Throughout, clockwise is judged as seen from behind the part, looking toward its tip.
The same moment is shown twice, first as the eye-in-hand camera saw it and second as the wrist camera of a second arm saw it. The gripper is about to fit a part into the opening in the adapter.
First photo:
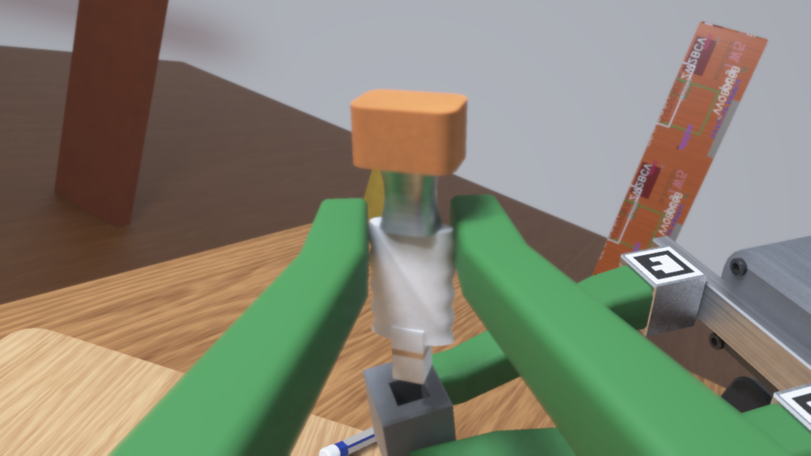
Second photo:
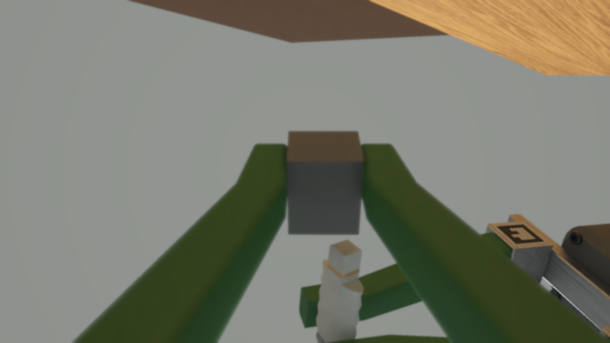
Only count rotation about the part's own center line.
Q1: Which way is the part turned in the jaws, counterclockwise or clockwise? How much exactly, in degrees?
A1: 20 degrees clockwise
